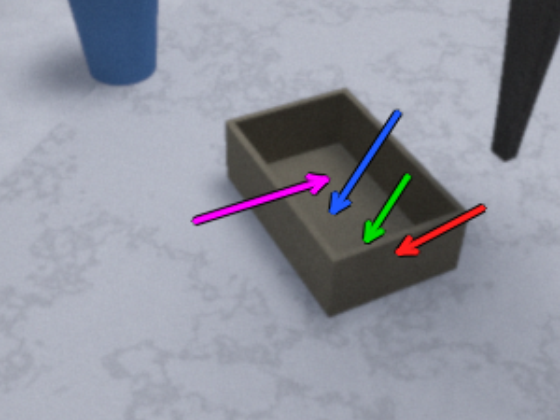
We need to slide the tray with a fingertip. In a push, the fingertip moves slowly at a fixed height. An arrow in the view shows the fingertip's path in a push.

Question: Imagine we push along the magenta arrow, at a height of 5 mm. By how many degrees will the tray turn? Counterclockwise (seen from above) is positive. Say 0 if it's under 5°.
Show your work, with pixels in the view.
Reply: The push goes from [195, 221] to [325, 179].
In the view, it goes mostly right.
The center of mass is at [337, 200]. Projected to the push's height, it's at [336, 213].
The push's line passes above the center of mass.
Pushing right, above the center of mass, turns it clockwise.
Answer: -33
